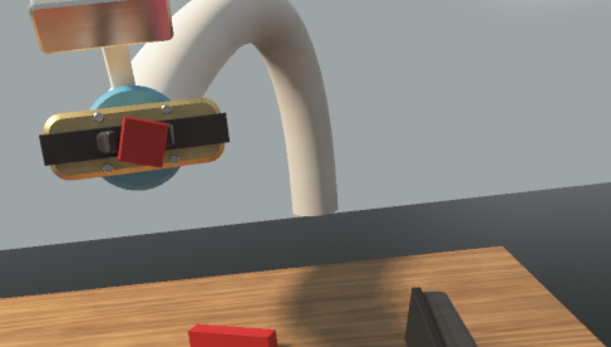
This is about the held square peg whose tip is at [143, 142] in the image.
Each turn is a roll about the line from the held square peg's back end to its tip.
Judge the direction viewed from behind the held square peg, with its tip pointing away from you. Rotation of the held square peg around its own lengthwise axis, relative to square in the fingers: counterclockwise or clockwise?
Counterclockwise

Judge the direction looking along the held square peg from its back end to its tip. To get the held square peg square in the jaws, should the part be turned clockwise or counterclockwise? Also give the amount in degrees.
Clockwise, 17°
